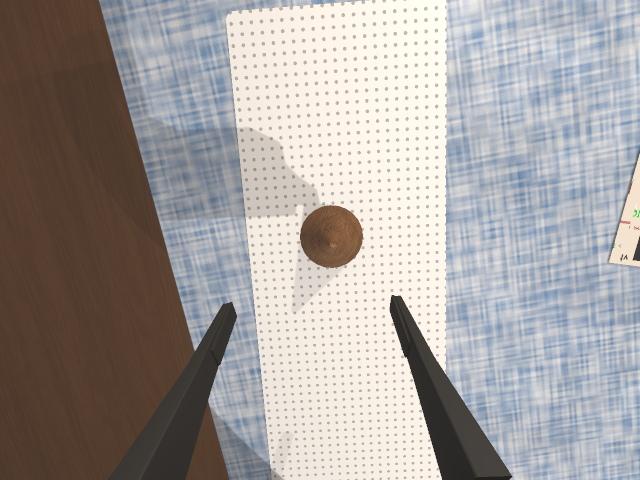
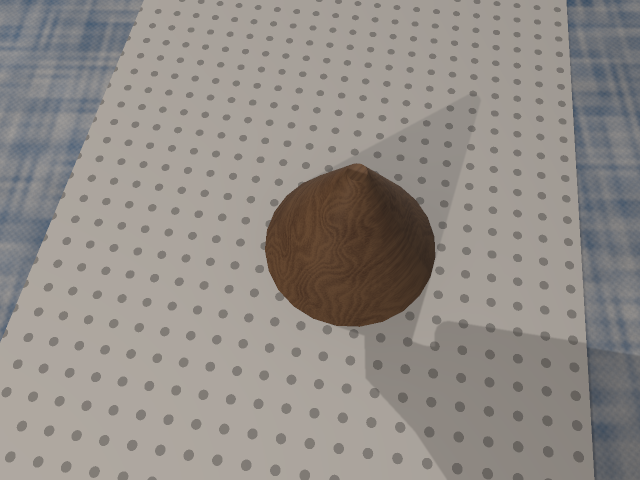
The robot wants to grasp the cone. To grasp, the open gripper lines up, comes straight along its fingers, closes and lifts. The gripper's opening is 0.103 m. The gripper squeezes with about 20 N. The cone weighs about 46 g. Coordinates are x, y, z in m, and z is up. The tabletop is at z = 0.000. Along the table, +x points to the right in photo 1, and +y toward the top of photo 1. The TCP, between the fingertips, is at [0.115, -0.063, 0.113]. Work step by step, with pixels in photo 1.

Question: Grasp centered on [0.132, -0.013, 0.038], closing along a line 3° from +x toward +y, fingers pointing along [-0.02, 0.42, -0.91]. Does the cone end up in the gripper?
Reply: Open fingertips: [278, 226] and [387, 221]
Their height above the table: 0.038 m
Way in: clear.
The fingers overlap it by 0.021 m from their tips.
They meet a corner or a slope.
That's too steep for friction to hold.
Answer: No.
